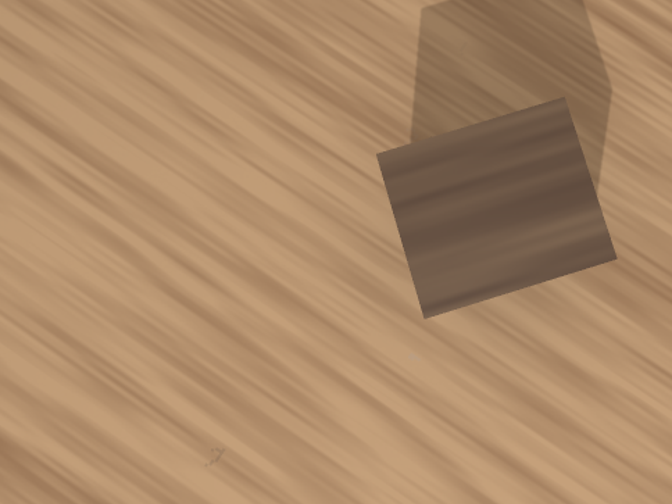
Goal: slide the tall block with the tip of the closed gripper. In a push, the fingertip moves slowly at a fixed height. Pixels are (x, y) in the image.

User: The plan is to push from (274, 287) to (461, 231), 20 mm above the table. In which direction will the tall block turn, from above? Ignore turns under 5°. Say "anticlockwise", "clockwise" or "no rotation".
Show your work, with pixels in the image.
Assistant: In the image, it goes mostly right.
The center of mass is at (495, 217).
The push's line passes through the center of mass.
Pushing right, through the center of mass, slides it with almost no turn.
Answer: no rotation
